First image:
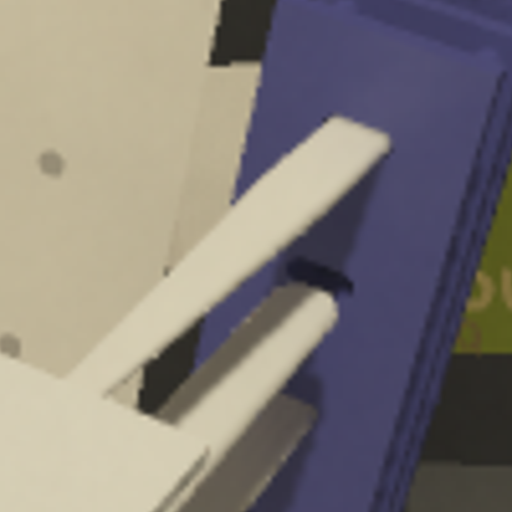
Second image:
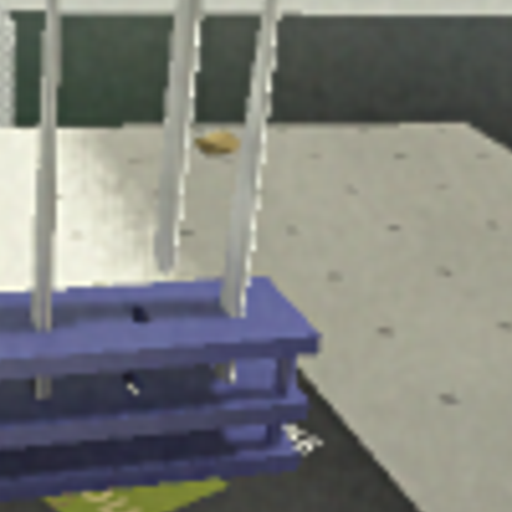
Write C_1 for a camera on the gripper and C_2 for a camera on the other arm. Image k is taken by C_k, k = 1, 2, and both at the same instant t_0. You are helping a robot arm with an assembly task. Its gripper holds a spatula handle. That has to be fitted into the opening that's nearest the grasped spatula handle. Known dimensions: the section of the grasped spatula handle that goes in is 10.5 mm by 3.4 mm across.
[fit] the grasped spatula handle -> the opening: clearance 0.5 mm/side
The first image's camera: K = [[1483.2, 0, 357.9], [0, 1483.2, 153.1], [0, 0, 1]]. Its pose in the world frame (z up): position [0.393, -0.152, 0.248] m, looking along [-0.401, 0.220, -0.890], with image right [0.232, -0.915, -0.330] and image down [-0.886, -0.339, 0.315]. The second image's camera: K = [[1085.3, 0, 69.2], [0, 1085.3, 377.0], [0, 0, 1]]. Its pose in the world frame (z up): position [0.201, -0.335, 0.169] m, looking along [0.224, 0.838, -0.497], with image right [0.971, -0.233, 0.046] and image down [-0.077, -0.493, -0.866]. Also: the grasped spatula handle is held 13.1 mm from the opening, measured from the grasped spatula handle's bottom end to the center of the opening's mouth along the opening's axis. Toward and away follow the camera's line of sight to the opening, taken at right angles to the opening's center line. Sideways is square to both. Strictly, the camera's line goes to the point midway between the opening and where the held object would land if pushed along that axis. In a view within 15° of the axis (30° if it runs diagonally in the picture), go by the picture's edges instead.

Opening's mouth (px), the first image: (320, 278)
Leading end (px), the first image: (314, 294)
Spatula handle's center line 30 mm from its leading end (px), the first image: (232, 386)
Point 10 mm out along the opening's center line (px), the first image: (296, 303)
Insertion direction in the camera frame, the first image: [0.33, -0.32, 0.89]
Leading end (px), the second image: (163, 270)
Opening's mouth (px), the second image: (138, 313)
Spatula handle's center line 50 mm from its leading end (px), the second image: (183, 63)
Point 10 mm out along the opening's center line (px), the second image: (141, 277)
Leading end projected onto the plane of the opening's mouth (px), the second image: (158, 318)
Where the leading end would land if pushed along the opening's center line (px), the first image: (344, 261)

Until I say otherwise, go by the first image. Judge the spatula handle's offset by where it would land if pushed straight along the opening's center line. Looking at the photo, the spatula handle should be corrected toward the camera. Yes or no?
No

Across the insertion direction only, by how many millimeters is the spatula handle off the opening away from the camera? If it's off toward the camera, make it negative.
-5.3 mm

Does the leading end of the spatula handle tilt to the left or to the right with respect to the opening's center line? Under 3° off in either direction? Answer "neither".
neither

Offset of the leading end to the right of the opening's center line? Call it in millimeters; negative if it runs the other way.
1.1

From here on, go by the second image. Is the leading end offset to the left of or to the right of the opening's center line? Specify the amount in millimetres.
Right, 5.2 mm
